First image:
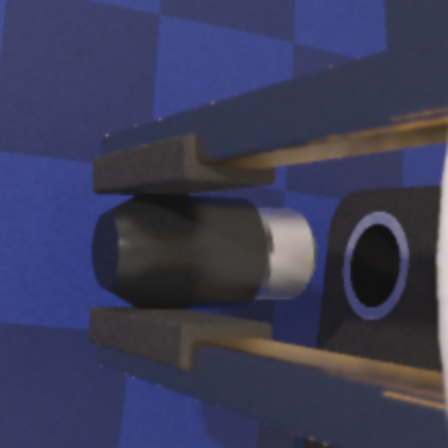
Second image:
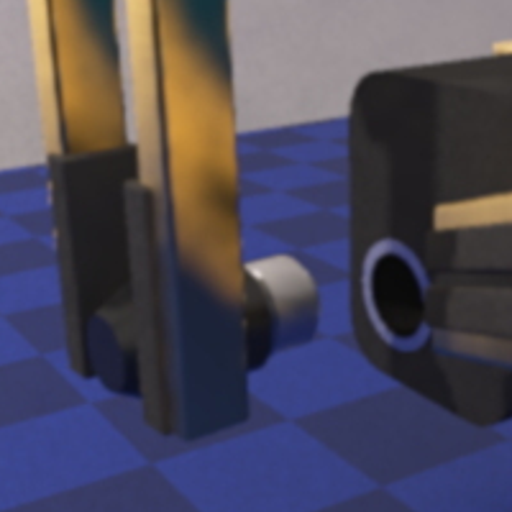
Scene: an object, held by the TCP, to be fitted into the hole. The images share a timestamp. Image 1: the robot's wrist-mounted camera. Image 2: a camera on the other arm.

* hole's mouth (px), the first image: (374, 265)
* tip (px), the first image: (299, 254)
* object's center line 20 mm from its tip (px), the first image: (210, 252)
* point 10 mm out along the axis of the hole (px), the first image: (337, 260)
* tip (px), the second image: (300, 298)
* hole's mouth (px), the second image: (396, 295)
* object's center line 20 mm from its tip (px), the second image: (211, 323)
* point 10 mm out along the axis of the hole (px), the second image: (355, 306)
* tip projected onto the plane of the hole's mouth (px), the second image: (396, 274)
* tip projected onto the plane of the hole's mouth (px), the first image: (387, 265)
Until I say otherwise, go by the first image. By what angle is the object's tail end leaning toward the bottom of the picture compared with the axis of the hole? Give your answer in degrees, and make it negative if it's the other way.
4.7
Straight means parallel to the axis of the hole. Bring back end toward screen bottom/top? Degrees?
Toward screen top, 4.7°
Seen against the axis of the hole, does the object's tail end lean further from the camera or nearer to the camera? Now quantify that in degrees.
0.4 degrees nearer
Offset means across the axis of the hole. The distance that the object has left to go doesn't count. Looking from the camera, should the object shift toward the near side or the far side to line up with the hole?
Far side
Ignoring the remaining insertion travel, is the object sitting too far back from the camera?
No.
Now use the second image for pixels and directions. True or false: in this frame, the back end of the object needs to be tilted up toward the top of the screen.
True
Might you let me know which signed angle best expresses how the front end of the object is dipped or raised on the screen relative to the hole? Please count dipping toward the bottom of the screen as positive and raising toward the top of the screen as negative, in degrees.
-1.8°
